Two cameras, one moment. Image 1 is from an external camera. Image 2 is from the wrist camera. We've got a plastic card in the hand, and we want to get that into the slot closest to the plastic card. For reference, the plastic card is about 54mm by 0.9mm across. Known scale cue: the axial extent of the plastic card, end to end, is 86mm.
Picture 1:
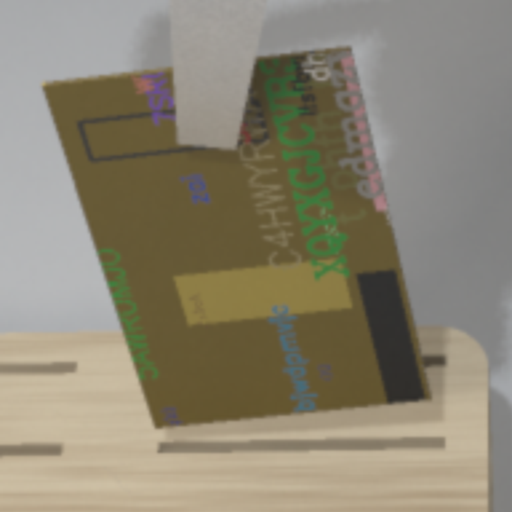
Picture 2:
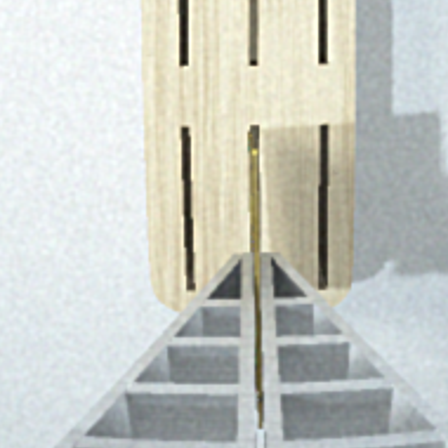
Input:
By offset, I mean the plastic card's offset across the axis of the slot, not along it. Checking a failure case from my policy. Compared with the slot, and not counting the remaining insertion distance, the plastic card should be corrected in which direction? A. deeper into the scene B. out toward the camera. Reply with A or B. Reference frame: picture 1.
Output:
A
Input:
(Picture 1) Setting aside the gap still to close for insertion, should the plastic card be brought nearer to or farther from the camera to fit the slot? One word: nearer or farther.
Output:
farther
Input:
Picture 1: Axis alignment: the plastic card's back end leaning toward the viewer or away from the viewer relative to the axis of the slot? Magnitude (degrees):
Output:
Away, 2 degrees
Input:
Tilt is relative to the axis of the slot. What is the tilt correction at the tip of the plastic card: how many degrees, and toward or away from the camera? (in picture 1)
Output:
2° away from the camera
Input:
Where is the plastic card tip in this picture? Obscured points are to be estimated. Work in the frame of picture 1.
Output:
(292, 413)
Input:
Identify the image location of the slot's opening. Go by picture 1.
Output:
(301, 445)
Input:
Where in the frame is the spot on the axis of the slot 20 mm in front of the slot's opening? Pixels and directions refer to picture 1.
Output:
(293, 373)
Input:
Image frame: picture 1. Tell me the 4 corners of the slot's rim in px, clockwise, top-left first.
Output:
(159, 441), (445, 436), (445, 448), (157, 453)
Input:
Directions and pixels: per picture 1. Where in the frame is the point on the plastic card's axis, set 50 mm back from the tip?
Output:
(238, 220)
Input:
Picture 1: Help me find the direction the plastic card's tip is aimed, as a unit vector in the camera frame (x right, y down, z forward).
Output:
[0.15, 0.77, 0.62]
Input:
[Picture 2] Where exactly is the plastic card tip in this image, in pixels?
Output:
(250, 218)
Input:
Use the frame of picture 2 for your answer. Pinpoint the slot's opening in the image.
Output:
(255, 211)
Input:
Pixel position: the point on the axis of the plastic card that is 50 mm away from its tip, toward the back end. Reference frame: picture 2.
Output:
(254, 254)
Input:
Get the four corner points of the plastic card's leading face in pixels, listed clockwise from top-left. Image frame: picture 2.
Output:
(247, 135), (250, 135), (254, 298), (251, 298)
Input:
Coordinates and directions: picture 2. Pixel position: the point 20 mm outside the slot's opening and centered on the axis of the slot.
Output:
(256, 229)
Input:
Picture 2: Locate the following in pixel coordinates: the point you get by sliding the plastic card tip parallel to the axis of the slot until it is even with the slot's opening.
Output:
(251, 209)
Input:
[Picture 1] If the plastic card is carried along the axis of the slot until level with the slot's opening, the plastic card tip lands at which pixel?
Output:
(297, 451)
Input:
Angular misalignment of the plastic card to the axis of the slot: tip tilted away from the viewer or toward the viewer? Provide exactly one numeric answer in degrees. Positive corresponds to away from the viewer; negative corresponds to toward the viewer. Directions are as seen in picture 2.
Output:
7
